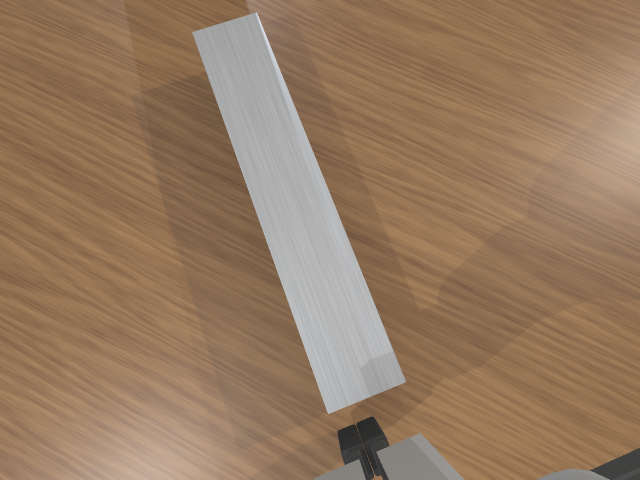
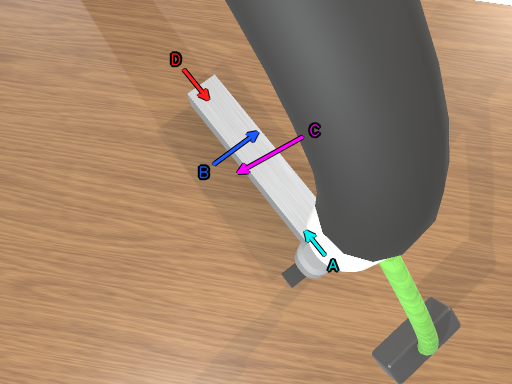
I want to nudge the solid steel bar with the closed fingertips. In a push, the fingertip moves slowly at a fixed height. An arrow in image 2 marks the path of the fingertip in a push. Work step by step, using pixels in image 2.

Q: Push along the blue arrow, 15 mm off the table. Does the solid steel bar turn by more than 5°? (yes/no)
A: Center of mass: [259, 159]
Path: [214, 163] to [256, 132]
Looking along the push, its line passes 23 mm left of the center of mass.
Pushing on the left turns it clockwise.
Answer: yes
